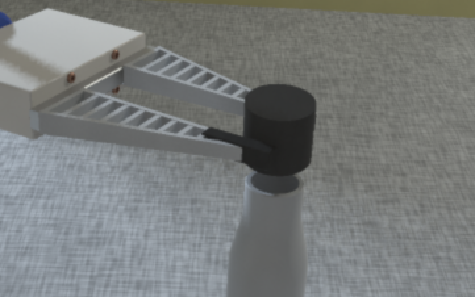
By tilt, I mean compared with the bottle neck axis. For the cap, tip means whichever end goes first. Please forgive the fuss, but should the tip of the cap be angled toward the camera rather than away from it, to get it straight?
Yes
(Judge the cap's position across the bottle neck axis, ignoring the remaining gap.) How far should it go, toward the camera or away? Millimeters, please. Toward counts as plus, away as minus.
+6 mm
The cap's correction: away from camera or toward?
Toward the camera.
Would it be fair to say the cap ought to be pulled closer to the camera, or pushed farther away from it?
pulled
